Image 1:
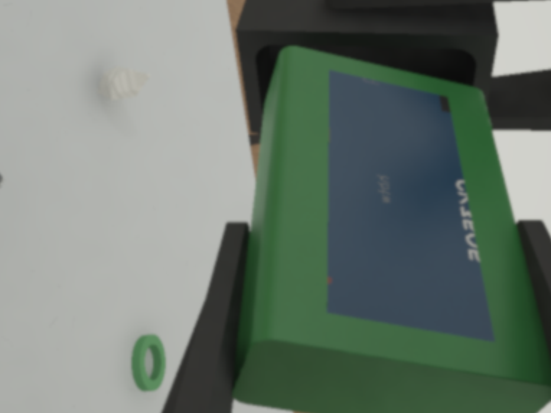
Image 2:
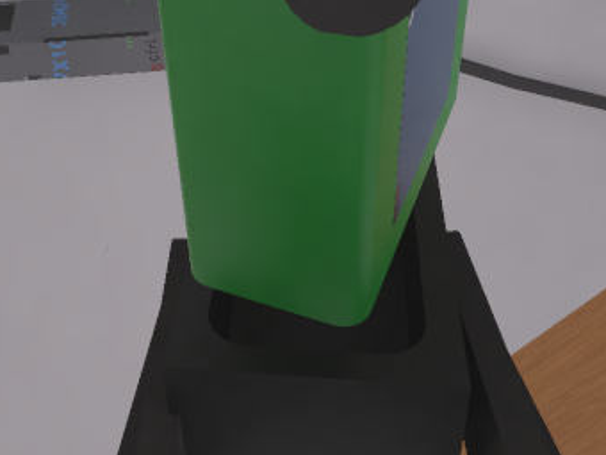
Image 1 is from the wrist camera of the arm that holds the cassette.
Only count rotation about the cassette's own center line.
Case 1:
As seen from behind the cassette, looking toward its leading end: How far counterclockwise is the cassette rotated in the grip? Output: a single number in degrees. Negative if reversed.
-18
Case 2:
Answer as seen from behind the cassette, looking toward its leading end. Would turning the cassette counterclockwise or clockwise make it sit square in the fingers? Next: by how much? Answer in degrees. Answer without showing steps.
18° counterclockwise
